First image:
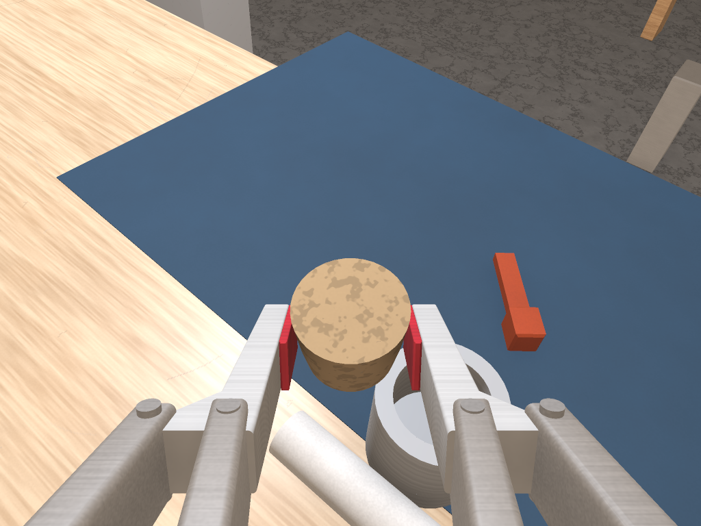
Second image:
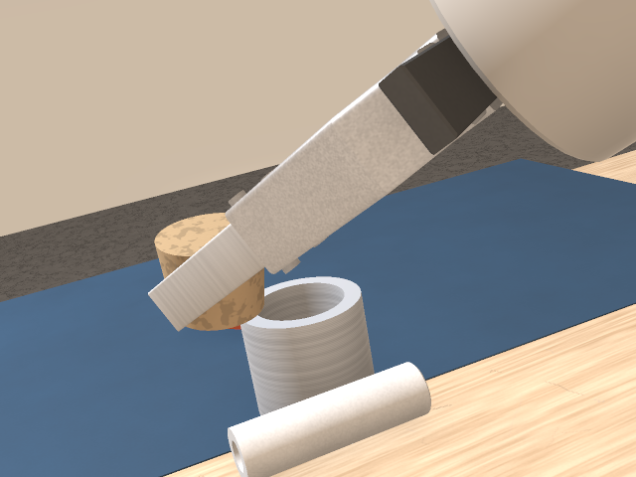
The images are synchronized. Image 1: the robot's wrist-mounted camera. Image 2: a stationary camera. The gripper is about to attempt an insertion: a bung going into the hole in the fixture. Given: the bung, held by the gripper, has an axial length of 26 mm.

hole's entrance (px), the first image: (442, 398)
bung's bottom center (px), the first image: (350, 348)
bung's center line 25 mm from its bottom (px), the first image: (350, 309)
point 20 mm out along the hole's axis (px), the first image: (455, 366)
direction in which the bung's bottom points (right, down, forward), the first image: [0.00, 0.56, 0.83]
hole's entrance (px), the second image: (299, 300)
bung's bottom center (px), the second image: (220, 308)
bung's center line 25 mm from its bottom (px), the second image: (209, 236)
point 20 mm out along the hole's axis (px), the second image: (289, 247)
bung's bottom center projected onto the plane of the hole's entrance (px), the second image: (227, 337)
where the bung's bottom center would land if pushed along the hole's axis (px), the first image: (348, 365)

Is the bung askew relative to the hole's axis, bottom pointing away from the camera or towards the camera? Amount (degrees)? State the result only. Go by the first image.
away, 7°

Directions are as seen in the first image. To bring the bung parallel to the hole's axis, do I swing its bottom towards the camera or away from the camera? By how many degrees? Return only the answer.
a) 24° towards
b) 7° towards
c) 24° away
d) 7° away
b

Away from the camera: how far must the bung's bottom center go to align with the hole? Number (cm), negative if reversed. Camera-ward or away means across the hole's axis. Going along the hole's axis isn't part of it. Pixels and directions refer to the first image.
-0.26

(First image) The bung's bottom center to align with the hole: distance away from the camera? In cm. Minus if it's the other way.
-0.26

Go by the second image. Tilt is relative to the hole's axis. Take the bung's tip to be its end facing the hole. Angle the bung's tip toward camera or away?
toward

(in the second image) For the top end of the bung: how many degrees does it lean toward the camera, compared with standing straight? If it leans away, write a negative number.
+6°
